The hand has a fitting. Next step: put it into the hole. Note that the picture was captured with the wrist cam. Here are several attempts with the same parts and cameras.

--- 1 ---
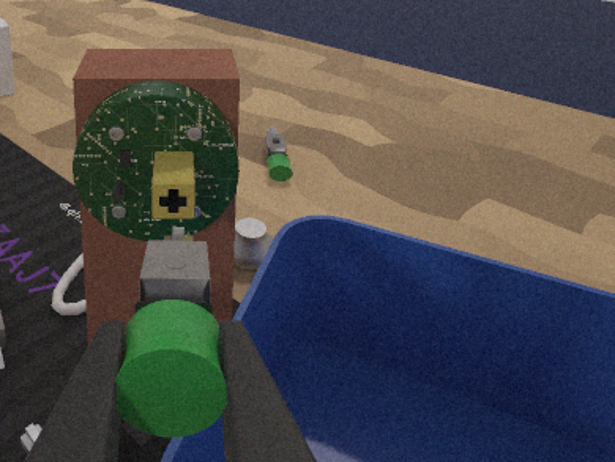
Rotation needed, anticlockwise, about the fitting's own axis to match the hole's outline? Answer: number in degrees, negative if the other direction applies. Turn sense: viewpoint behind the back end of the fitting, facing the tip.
0
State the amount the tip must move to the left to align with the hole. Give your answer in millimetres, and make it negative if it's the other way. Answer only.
1.4
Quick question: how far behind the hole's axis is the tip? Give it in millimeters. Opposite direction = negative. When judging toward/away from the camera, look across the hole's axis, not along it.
1.7

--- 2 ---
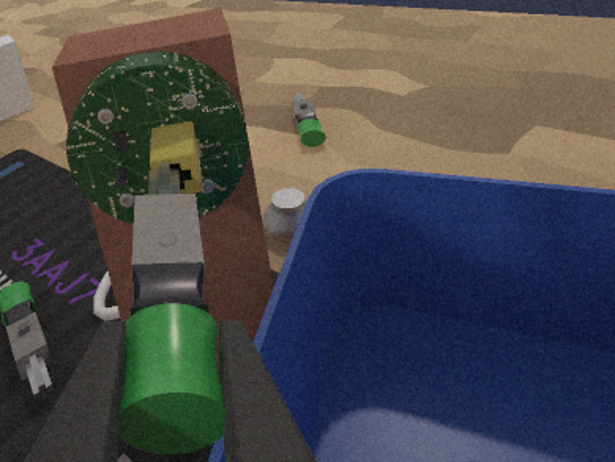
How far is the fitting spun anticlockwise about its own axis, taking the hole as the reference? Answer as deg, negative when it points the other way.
-11
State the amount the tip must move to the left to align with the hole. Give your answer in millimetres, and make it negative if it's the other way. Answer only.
-3.1
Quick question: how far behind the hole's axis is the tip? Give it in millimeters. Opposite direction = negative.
-1.1

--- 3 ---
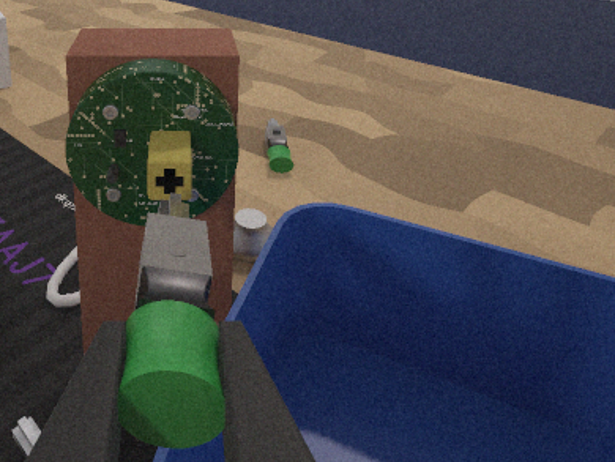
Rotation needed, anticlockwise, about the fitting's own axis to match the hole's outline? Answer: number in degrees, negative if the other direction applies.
9
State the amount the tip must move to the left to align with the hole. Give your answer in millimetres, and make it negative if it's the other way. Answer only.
1.1
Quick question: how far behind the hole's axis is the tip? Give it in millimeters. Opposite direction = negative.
2.3

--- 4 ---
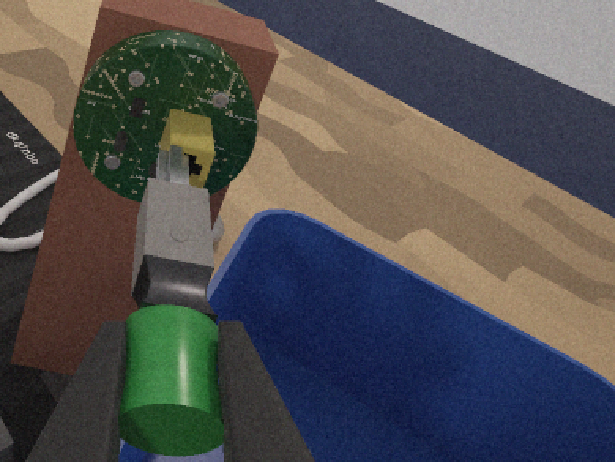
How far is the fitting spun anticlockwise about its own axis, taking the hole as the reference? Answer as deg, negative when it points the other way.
1
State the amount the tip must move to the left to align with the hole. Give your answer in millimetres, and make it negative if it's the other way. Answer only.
-3.4
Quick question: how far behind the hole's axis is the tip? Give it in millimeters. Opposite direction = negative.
-3.3

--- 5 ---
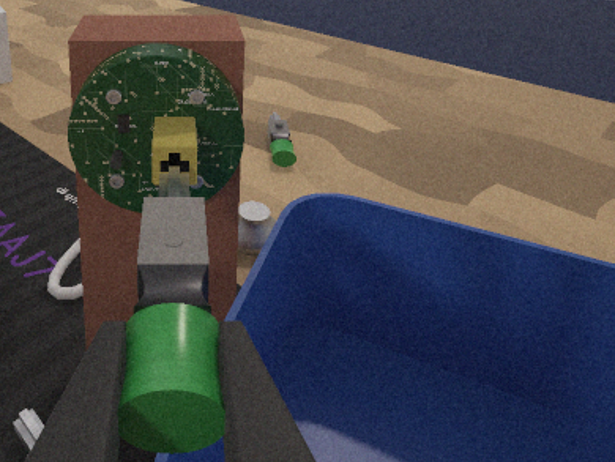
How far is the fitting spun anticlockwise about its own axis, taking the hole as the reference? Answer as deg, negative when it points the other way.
0
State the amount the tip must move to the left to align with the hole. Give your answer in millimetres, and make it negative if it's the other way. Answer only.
0.0
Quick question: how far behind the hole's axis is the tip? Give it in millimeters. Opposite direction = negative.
0.0

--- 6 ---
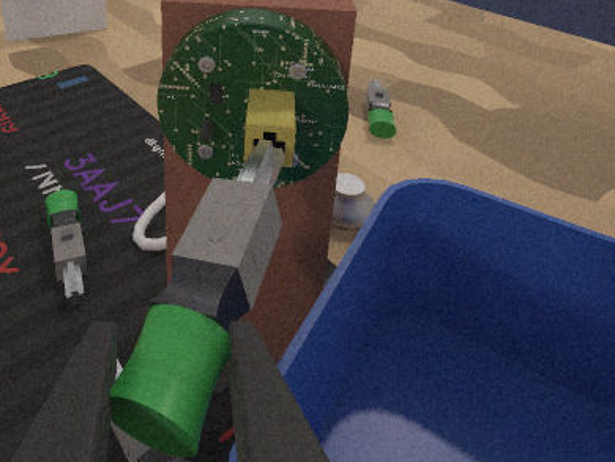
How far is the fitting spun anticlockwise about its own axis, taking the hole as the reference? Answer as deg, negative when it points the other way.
14
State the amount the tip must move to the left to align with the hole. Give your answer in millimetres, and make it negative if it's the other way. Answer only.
0.0
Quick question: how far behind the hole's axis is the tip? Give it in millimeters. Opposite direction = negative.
-0.1

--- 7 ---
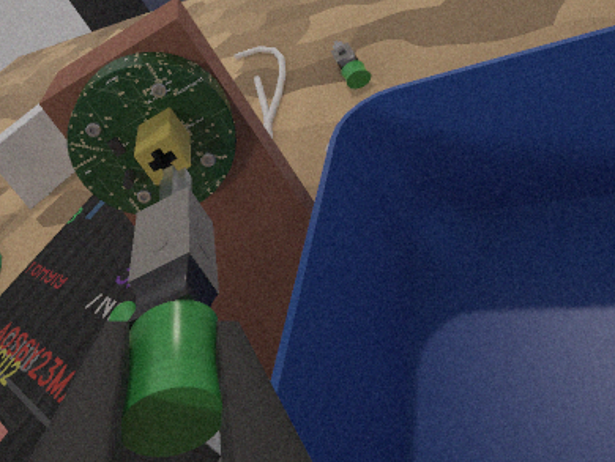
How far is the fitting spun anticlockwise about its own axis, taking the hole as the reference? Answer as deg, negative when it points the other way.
-2
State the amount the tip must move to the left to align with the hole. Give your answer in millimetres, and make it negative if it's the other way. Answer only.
3.5
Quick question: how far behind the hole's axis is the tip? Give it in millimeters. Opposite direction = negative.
-2.2

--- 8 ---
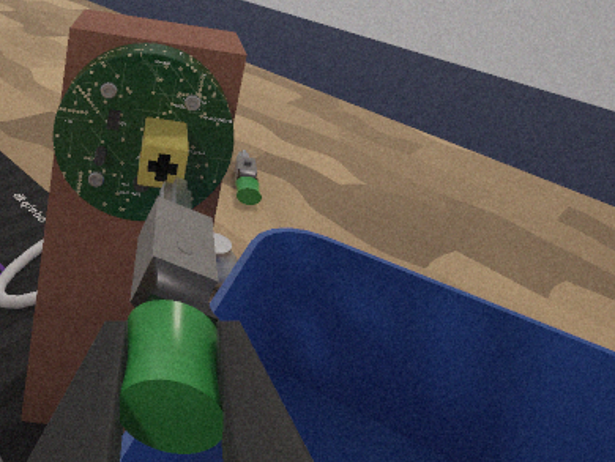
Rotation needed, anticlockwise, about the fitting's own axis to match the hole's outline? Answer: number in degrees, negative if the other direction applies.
14
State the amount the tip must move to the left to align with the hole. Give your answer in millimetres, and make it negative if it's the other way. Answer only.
3.4
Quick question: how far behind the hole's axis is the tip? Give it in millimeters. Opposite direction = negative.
5.1
